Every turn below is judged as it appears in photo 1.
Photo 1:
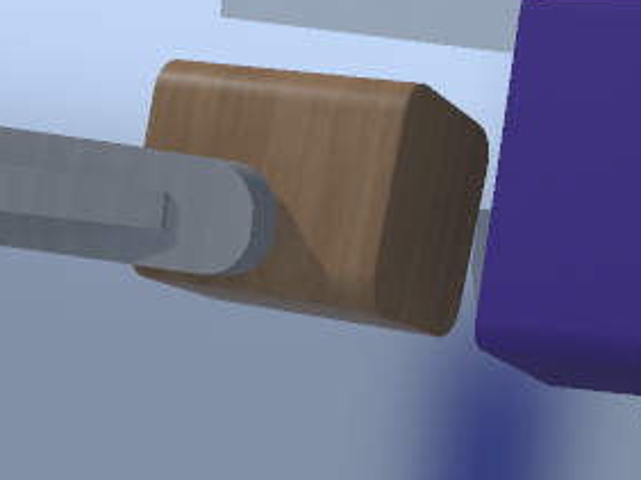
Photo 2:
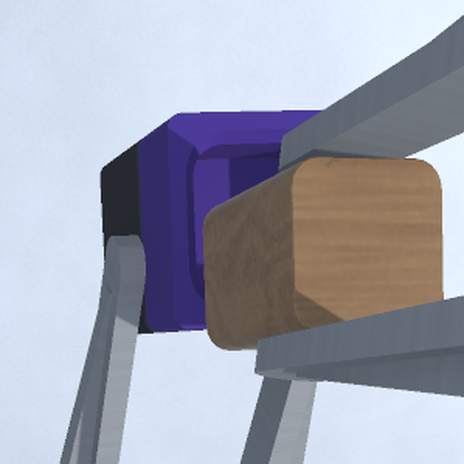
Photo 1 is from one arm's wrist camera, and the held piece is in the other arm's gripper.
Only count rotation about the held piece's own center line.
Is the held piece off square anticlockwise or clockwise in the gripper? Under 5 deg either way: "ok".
clockwise
